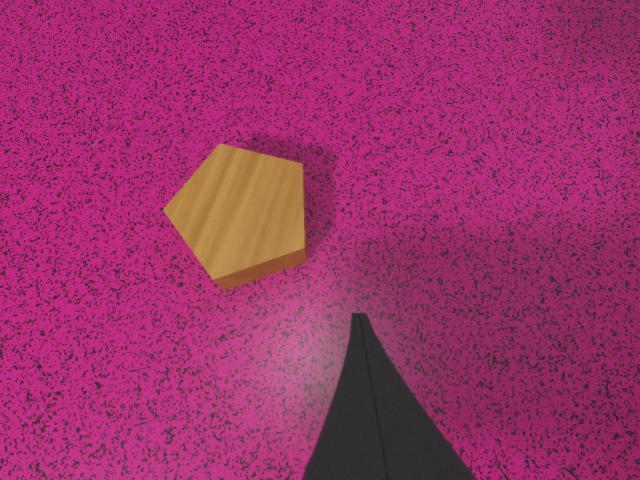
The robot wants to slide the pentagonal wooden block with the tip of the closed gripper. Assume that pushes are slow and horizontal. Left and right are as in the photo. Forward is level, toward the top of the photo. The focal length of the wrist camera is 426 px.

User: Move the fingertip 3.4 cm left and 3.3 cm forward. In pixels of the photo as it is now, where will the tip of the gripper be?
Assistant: (270, 244)

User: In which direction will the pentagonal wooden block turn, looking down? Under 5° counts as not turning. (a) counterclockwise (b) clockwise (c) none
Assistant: c
